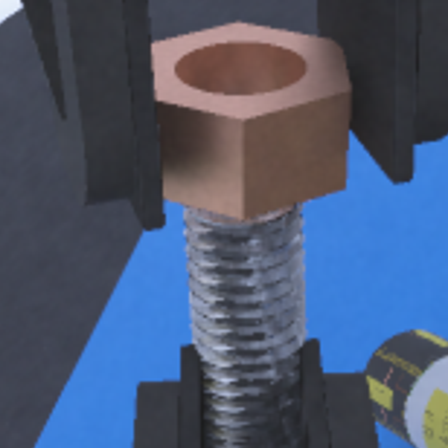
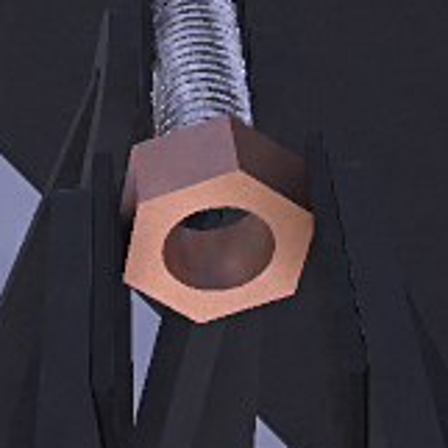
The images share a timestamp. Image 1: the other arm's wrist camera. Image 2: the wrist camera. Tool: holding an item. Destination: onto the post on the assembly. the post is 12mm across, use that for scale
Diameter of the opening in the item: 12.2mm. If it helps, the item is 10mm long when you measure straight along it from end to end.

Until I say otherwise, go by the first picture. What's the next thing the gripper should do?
Tilt the item's back end 2.7 degrees left, pivoting on its leading end. Then slide it straight on.
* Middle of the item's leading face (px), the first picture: (240, 165)
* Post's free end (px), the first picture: (241, 191)
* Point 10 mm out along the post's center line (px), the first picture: (237, 98)
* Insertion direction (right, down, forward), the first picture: [0.10, 0.82, 0.56]
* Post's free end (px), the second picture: (207, 173)
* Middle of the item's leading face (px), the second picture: (208, 189)
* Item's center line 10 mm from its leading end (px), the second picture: (218, 248)
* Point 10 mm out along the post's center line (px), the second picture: (212, 230)
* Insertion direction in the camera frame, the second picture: [0.01, -0.63, 0.78]
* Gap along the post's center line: 2.9 mm
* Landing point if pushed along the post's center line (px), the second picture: (207, 173)
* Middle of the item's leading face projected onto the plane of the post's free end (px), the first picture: (241, 192)

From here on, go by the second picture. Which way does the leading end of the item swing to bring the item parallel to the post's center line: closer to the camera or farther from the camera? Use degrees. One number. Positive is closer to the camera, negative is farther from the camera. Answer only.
0.0
